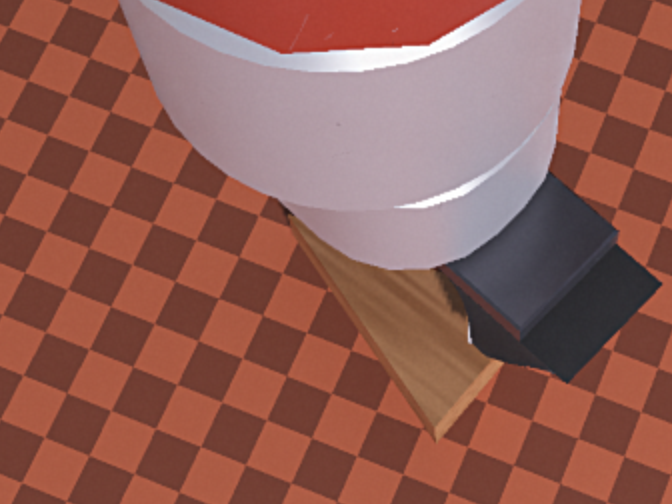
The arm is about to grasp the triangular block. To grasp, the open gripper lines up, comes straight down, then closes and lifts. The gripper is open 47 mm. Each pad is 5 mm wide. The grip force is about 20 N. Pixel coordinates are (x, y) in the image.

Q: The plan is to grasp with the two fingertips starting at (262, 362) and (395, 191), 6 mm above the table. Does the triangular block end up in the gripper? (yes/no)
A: yes
